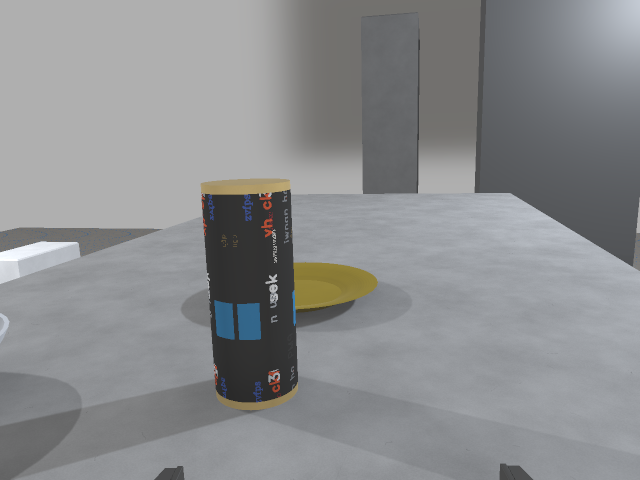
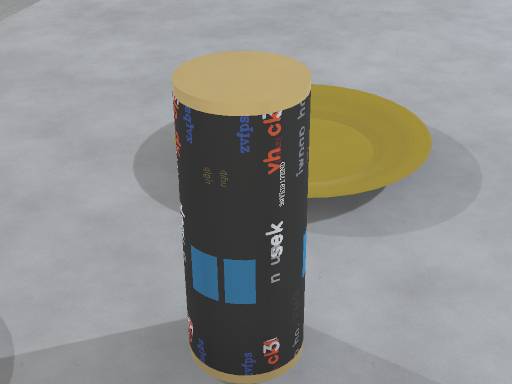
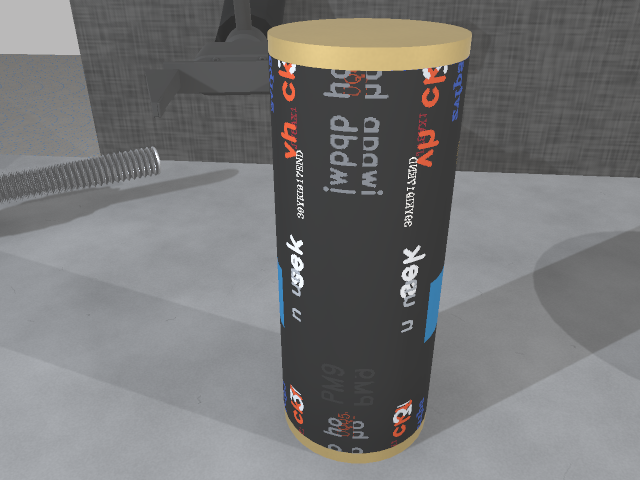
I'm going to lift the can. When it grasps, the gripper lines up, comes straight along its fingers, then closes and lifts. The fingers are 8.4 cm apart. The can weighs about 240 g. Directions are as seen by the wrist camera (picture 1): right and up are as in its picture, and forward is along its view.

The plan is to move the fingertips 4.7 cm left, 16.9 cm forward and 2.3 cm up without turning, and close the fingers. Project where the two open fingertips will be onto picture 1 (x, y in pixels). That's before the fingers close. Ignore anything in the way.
(184, 307) and (320, 305)

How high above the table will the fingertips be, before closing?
5.9 cm

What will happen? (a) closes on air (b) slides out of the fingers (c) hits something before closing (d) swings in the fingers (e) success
e
